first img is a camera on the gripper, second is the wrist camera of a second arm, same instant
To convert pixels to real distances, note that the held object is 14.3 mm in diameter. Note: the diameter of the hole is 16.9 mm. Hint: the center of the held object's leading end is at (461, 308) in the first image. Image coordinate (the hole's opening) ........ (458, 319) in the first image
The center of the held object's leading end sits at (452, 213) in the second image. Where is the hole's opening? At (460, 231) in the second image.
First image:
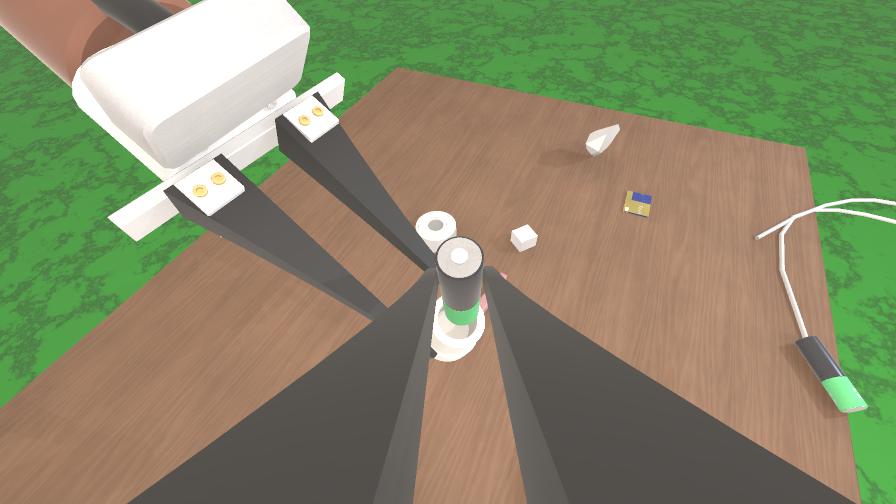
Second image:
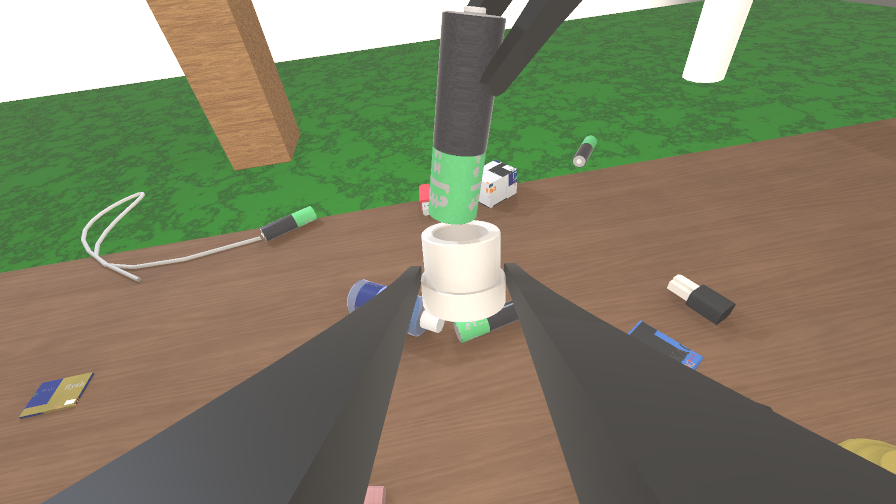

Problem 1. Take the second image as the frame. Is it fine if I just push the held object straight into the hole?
No. Swing the held object's back end 8.7° to the left and 12.1° further from the camera, pivoting on its tip. Move the held object 2 mm to the right and 1 mm further from the camera. Then push it straight in.
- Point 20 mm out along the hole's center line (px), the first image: (470, 304)
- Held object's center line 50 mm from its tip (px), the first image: (459, 257)
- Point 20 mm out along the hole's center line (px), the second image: (457, 164)
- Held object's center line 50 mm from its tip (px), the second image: (474, 13)
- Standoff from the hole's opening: 6 mm
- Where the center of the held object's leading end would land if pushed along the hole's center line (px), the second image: (453, 233)
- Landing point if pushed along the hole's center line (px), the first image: (458, 313)
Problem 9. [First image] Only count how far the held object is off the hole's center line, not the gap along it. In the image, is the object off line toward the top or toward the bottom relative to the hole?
Toward the top
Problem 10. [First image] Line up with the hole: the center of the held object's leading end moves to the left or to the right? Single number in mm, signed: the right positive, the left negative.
0
